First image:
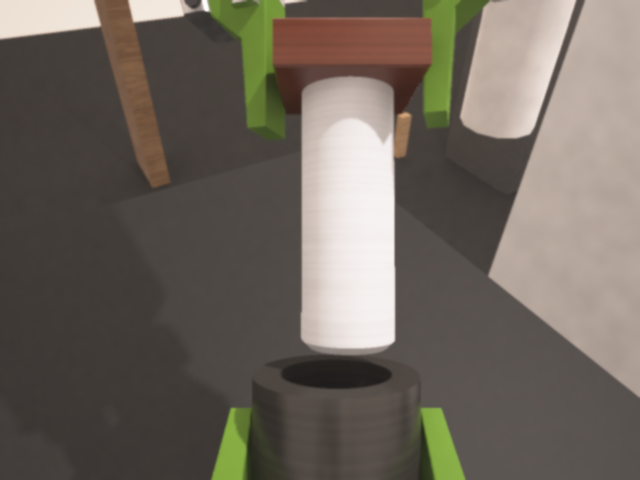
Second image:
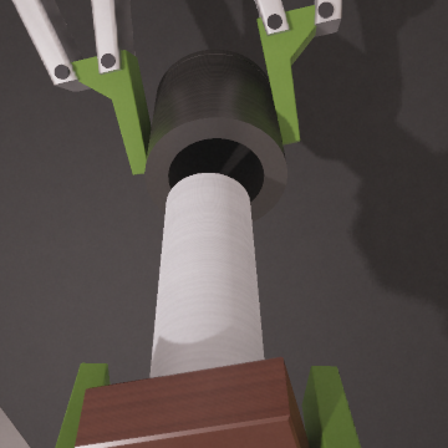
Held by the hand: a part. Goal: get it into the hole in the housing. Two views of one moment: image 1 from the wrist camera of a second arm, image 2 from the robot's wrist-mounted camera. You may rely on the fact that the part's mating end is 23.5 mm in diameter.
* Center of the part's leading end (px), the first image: [347, 346]
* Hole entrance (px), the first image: [335, 372]
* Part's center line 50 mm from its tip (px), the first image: [347, 151]
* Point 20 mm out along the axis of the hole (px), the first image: [335, 291]
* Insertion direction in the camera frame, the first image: [0.00, 1.00, -0.03]
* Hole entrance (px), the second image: [216, 178]
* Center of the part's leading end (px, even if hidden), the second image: [208, 201]
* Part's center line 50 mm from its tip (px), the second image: [208, 355]
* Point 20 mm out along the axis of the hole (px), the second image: [217, 225]
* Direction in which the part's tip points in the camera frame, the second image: [-0.02, -0.58, 0.82]
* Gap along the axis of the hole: 0.58 cm
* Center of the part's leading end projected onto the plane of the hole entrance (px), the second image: [208, 188]
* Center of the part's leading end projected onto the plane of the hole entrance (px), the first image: [347, 369]

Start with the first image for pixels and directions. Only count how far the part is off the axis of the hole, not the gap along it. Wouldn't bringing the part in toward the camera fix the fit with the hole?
Yes

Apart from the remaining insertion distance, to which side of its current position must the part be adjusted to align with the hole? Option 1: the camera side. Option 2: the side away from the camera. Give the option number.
1

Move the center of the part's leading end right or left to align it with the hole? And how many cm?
Left, 0.30 cm

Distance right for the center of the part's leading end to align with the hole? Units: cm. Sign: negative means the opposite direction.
-0.30
